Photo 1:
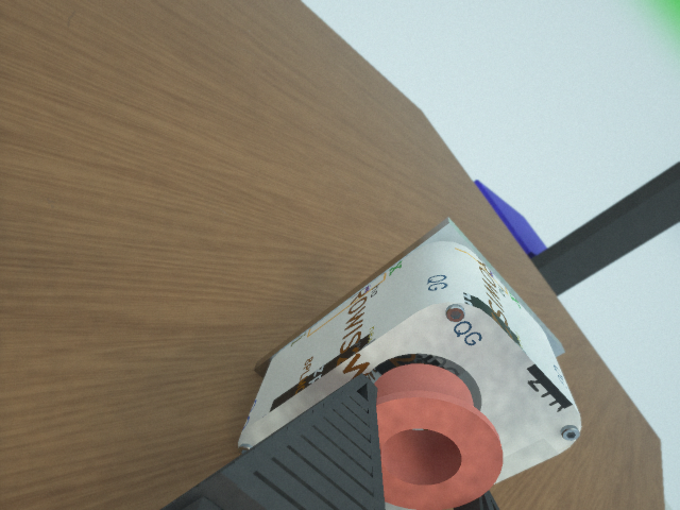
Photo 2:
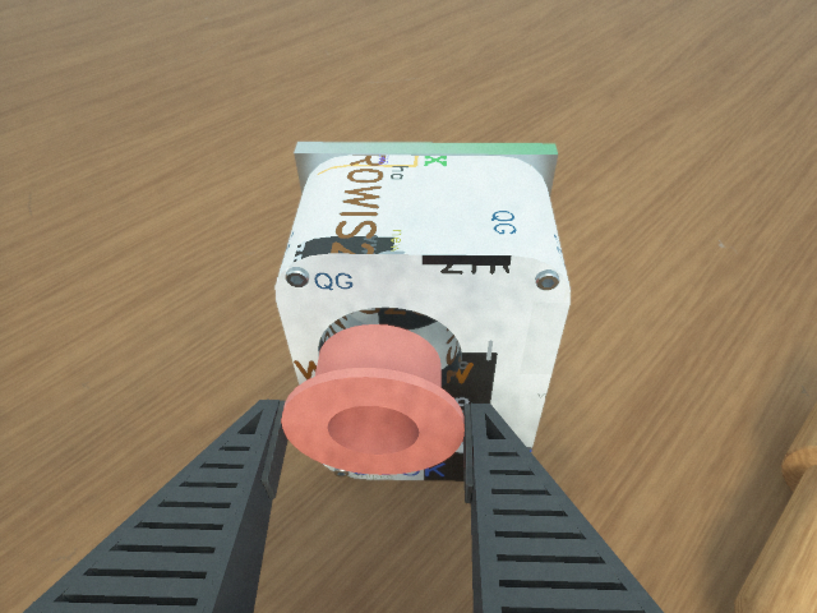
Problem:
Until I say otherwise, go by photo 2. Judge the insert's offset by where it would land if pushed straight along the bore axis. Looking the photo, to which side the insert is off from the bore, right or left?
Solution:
Left
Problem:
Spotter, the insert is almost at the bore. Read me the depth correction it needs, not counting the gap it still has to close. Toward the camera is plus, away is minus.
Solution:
-1.4 mm
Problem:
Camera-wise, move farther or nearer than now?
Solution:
Farther
